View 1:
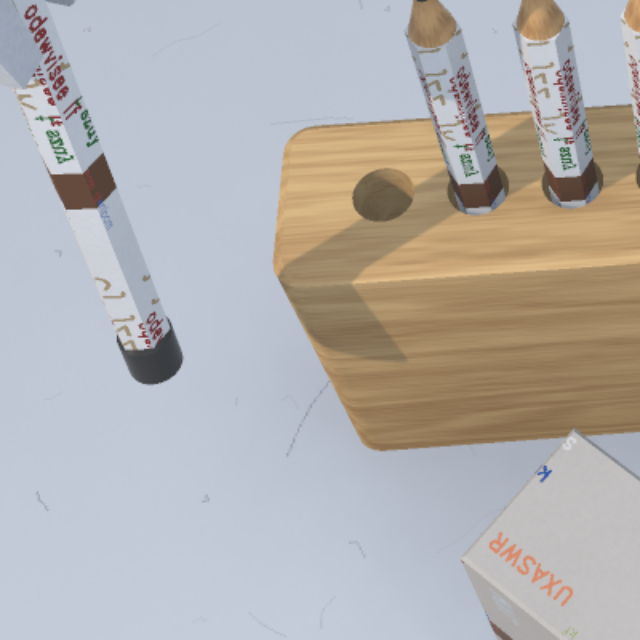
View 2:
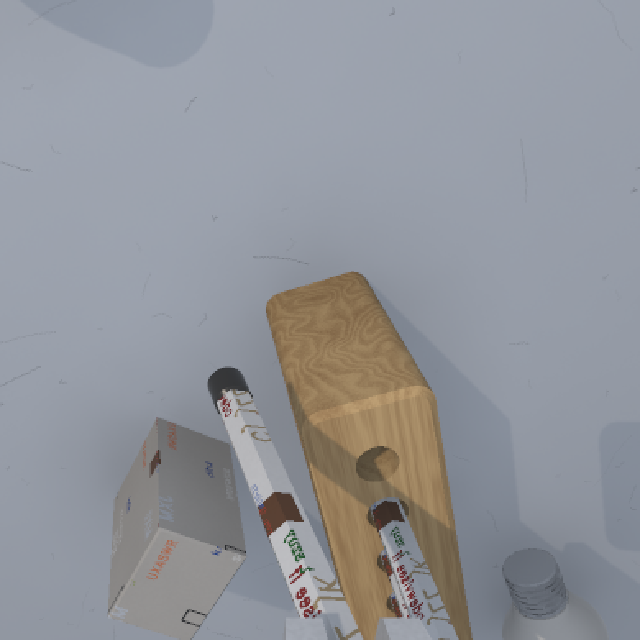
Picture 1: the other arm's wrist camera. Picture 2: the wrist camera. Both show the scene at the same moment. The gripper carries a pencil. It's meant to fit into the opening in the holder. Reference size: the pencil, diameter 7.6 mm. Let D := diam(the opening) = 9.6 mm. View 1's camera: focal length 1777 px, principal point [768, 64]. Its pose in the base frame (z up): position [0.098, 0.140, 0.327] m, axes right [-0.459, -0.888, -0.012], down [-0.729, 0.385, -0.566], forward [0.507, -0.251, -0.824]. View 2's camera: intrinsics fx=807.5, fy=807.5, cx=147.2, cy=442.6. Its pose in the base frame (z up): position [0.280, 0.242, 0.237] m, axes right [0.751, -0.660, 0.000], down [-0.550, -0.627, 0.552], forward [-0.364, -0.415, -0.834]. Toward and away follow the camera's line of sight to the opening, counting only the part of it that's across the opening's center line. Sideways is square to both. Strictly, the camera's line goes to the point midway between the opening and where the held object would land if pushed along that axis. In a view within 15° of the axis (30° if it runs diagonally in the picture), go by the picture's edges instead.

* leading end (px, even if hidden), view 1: [157, 365]
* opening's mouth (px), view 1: [383, 194]
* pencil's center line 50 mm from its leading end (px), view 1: [70, 149]
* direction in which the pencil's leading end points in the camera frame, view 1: [-0.04, 0.66, 0.75]
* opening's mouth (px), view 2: [377, 464]
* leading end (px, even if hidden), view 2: [224, 380]
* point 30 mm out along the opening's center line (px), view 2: [414, 554]
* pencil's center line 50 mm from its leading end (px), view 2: [292, 540]
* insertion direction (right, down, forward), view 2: [0.00, -0.55, 0.83]
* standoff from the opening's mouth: 0.5 mm
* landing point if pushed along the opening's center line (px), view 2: [224, 379]
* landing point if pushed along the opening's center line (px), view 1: [158, 367]

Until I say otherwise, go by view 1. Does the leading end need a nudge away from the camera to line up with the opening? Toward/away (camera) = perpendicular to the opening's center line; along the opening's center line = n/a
yes

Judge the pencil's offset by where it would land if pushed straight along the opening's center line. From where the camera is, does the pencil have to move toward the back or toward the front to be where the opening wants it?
back

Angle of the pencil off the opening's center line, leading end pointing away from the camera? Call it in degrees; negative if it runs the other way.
-5

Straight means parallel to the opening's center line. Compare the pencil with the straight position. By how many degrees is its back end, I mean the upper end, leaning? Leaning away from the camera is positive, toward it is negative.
+5°
